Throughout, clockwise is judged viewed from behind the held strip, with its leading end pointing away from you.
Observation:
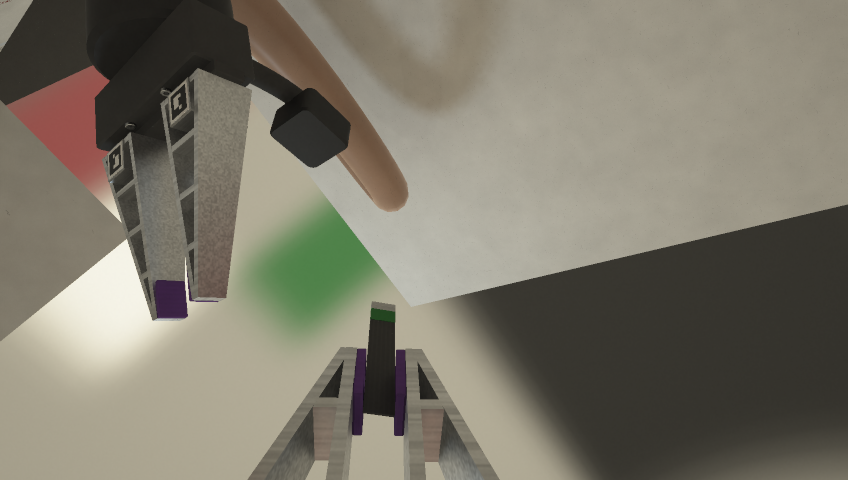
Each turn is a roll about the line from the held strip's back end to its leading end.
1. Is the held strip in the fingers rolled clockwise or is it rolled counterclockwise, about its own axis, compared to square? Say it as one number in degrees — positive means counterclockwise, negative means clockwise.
-9
